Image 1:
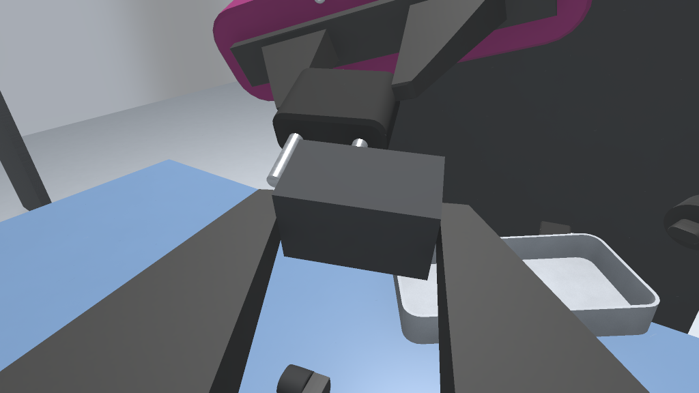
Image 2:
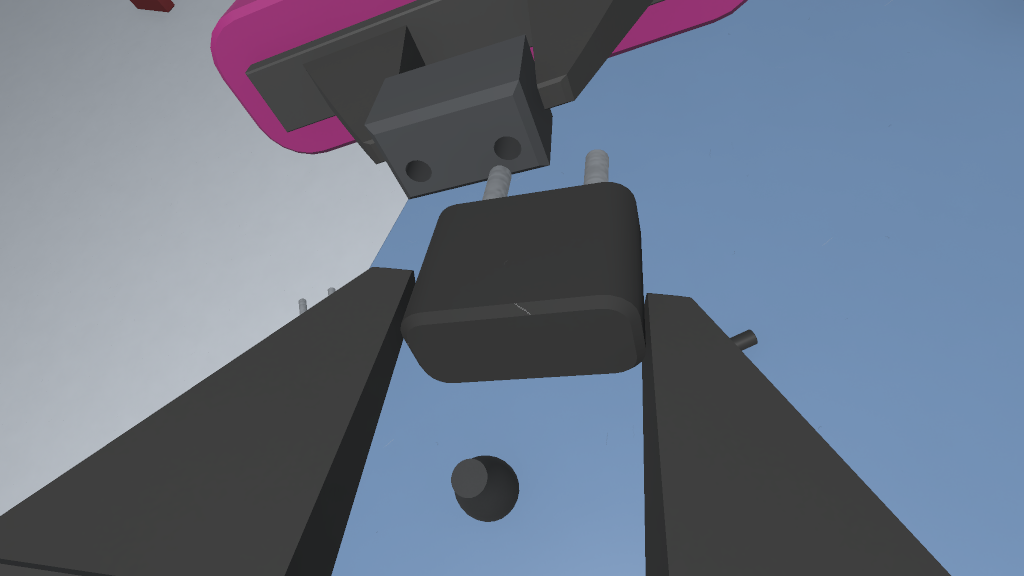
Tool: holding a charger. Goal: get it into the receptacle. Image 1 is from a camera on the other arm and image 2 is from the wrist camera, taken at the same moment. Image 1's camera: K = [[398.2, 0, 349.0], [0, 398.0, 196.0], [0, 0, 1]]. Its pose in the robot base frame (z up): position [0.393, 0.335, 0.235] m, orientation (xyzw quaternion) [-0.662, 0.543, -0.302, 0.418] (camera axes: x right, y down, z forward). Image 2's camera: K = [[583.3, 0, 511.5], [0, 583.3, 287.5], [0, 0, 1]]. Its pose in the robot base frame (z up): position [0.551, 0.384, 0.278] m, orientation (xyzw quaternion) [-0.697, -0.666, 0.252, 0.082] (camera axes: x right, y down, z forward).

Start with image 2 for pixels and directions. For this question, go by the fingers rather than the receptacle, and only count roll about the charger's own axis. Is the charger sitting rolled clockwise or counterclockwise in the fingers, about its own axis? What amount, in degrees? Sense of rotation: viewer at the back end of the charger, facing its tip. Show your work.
Across its tip, its midline runs from (490, 175) to (608, 156)
Square in the fingers, that would run from (488, 161) to (608, 170)
So it's rolled about 16° counterclockwise
Answer: Counterclockwise, 16 deg

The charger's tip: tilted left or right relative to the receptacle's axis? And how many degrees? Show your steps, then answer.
Tip at (547, 166)
30 mm back along its center line: (531, 272)
If it were straight, that would be at (541, 279)
The difference has a component of 10.9 px left
At about 6.37 px/mm, that's 10.9 / 6.37 = 1.7 mm
Its back end leans asin(1.7 / 30) = 3° that way, so its tip points right
Answer: Right, 3 deg

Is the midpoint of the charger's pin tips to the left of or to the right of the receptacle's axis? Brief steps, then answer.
Tip at (547, 166), receptacle at (462, 160)
Gap along the axis ≈ 1.2 mm
Pushed straight in, it lands at (548, 162)
Its miss has a component of 85.6 px right
Scale that way ≈ 5.15 px/mm
Offset = 85.6 / 5.15 = 16.6 mm
Answer: Right

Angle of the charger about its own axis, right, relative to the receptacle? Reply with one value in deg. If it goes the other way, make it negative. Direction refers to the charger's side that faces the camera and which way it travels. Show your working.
Across its tip, its midline runs from (490, 175) to (608, 156)
Matched to the receptacle, that would run from (492, 178) to (607, 152)
So it's rolled about 4° right
Answer: 4

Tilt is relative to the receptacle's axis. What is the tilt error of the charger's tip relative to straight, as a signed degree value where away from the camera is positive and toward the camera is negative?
+2°

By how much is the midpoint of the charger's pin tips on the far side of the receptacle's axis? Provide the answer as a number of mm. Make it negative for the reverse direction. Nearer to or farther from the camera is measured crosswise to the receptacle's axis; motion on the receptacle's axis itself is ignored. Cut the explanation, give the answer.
-2.6

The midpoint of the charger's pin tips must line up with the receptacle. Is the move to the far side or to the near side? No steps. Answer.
Far side
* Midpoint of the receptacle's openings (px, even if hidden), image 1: (370, 183)
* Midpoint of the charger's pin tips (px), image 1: (308, 187)
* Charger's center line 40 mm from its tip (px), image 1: (346, 98)
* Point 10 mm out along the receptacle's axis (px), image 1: (376, 157)
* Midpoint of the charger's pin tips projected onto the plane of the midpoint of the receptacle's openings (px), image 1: (306, 190)

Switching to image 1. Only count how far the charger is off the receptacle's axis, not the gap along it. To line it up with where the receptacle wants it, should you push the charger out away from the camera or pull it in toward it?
Pull in
